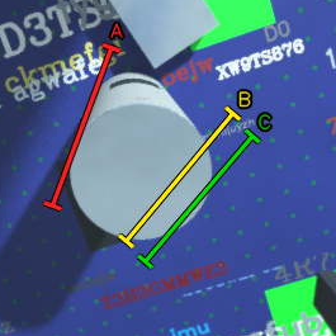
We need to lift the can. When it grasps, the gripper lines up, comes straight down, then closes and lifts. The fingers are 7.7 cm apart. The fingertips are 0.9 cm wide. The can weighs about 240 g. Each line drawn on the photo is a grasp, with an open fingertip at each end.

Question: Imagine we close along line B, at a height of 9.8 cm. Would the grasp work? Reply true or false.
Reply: false
